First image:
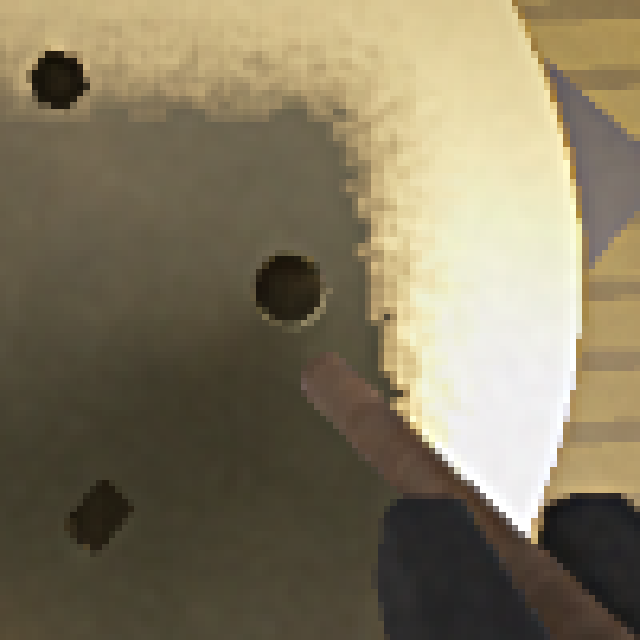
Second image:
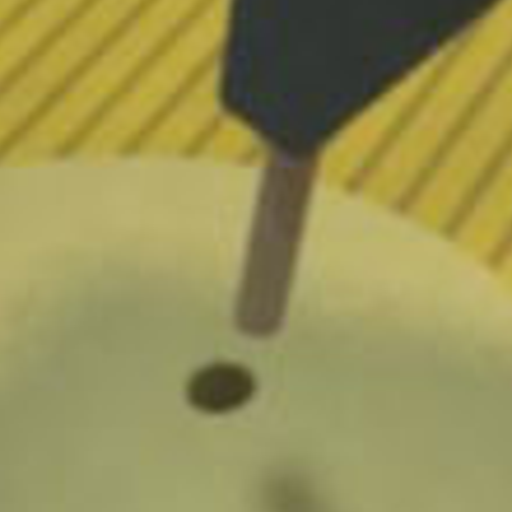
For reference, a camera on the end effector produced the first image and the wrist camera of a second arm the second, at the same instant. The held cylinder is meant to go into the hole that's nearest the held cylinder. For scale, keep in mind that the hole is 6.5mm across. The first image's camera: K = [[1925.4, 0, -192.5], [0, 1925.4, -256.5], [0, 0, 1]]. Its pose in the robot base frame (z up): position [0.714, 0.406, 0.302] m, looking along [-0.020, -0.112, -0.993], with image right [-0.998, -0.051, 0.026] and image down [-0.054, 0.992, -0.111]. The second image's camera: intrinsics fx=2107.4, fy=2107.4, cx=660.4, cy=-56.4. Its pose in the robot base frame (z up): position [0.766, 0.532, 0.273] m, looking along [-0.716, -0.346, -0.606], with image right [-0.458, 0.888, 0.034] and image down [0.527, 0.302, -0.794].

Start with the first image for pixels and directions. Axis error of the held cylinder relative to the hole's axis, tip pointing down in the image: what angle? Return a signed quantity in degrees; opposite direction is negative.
-11

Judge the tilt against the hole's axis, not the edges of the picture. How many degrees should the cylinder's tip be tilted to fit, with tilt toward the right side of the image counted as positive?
7°

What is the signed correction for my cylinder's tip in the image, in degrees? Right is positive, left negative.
7°

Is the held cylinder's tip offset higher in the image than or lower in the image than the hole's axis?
Lower

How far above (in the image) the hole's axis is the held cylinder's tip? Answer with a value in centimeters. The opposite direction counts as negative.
-0.57
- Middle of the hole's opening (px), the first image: (290, 289)
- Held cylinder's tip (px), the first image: (324, 377)
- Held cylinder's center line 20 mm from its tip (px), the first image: (426, 479)
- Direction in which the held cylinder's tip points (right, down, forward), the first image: [-0.14, -0.08, 0.99]
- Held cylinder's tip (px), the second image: (257, 320)
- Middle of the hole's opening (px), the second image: (221, 384)
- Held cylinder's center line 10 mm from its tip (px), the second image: (273, 245)
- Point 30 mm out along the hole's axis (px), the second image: (190, 160)
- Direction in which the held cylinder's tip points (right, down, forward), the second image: [-0.25, 0.78, 0.57]
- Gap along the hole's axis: 1.23 cm
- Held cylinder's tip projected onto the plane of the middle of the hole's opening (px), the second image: (268, 407)
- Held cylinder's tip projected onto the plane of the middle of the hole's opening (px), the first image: (287, 350)
